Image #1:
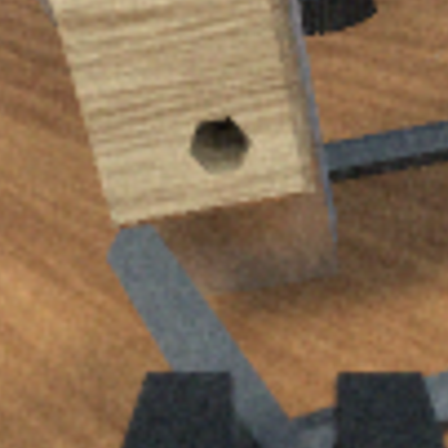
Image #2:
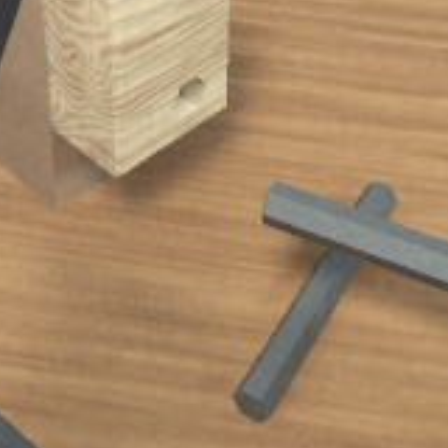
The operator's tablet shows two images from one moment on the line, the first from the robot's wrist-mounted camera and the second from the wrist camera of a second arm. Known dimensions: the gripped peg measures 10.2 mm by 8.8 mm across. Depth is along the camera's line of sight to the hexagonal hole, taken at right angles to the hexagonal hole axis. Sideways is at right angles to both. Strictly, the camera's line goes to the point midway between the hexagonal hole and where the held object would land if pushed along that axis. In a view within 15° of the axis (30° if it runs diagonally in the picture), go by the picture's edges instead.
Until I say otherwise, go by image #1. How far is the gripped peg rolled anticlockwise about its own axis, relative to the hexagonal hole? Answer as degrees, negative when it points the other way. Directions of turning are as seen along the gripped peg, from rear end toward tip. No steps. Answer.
-11

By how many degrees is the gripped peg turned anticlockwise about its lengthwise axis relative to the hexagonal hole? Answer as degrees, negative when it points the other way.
-11

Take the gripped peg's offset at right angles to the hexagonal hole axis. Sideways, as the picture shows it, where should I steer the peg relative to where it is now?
Further right

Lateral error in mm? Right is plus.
-10.6 mm

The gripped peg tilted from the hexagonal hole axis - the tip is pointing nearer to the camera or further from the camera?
Further

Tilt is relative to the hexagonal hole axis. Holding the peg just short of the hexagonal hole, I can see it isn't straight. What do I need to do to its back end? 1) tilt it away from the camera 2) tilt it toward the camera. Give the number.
1

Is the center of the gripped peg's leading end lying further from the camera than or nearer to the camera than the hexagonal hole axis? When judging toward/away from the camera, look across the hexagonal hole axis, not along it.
Further

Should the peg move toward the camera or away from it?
toward

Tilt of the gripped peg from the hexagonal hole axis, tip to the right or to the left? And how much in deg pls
Left, 19°

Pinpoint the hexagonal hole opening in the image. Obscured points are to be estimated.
(219, 146)

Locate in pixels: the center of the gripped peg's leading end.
(137, 252)

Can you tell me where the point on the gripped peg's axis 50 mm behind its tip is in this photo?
(233, 400)

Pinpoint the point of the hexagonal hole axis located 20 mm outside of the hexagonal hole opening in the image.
(214, 189)

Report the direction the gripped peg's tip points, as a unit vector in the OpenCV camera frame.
[-0.34, -0.47, 0.81]

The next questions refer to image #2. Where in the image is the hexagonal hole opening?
(189, 97)

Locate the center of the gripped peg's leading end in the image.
(269, 201)

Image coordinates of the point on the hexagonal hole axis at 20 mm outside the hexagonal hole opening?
(245, 135)

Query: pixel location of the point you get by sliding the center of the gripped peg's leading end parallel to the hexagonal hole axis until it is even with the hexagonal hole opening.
(155, 120)

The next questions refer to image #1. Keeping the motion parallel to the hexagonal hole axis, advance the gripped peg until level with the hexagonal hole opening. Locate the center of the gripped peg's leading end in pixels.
(158, 161)
